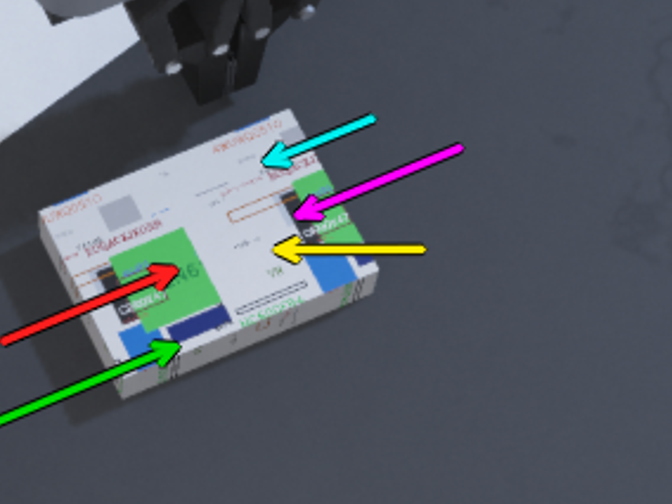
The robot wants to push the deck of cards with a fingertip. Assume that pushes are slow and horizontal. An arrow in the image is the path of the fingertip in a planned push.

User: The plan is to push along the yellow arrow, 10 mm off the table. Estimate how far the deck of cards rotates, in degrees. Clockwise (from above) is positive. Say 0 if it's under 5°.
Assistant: 0
